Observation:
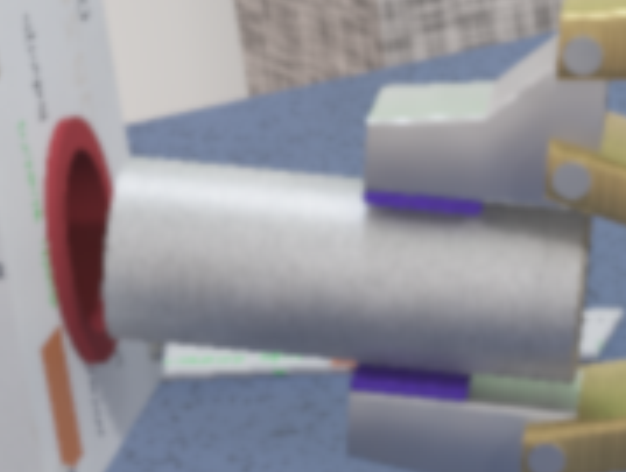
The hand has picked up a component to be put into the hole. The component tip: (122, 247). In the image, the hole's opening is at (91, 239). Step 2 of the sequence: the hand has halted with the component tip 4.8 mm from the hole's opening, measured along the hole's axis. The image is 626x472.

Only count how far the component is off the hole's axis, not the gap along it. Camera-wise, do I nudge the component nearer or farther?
farther
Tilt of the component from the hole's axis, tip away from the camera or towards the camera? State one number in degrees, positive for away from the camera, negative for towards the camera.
-4
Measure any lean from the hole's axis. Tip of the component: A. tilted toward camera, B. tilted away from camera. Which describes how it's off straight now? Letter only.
A
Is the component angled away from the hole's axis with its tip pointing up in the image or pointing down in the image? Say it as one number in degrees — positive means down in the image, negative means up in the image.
-11
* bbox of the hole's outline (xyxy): [65, 148, 115, 331]
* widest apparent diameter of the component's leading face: 182 px
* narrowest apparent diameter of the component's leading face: 32 px
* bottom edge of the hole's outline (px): (101, 331)
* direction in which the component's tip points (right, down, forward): [-1.00, -0.10, 0.02]
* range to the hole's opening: 36.8 cm
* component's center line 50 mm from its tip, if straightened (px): (527, 206)
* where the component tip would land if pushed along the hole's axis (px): (84, 251)
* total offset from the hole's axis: 4.0 mm
